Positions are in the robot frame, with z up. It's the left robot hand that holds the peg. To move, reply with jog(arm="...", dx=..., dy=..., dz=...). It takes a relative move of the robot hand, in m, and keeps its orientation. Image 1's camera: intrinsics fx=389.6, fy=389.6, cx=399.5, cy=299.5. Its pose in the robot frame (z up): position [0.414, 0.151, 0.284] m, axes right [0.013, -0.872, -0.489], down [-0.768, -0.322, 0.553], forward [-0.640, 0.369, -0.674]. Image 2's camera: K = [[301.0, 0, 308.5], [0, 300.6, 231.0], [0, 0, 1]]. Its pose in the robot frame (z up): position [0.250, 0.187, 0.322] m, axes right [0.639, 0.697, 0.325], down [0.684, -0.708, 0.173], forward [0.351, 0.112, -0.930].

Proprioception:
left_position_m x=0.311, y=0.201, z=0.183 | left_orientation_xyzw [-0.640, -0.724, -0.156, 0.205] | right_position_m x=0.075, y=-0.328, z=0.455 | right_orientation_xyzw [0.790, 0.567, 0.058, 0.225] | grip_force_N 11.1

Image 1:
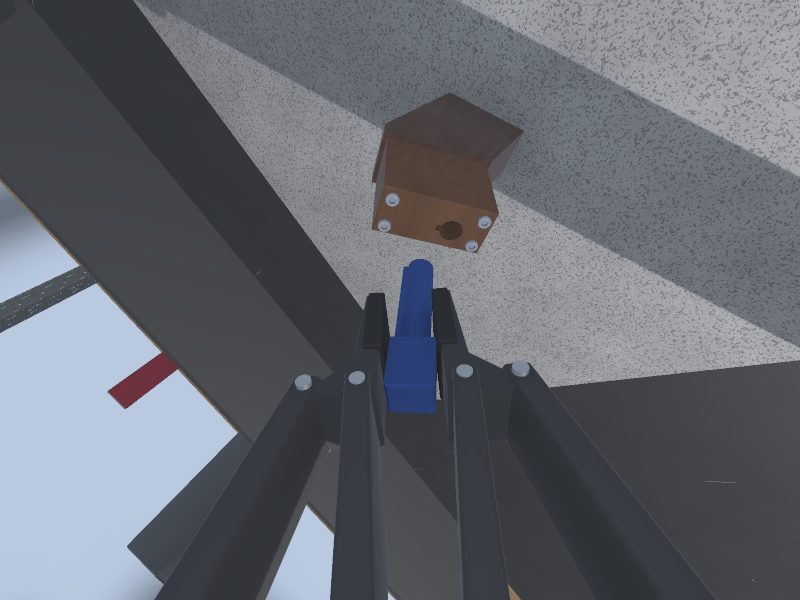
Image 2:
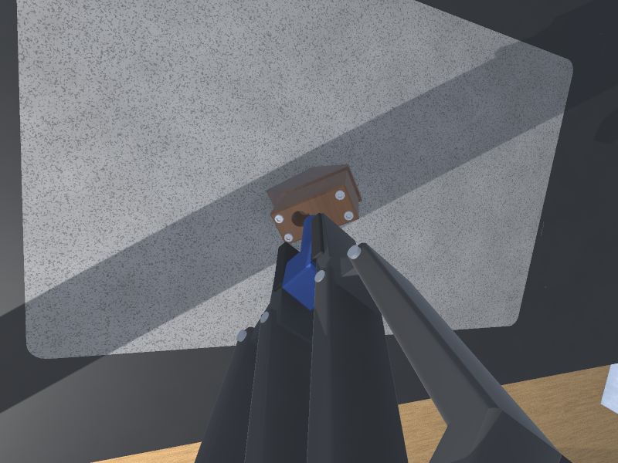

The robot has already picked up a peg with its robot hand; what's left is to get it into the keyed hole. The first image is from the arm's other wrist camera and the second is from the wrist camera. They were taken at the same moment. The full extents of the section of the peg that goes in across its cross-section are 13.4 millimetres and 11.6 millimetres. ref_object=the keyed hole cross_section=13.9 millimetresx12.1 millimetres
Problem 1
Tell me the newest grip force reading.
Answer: 11.1 N
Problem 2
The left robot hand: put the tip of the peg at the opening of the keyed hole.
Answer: jog(arm="left", dx=0.003, dy=0.000, dz=-0.034)
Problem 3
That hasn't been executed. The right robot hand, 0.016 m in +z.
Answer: jog(arm="right", dx=0.000, dy=0.000, dz=0.016)
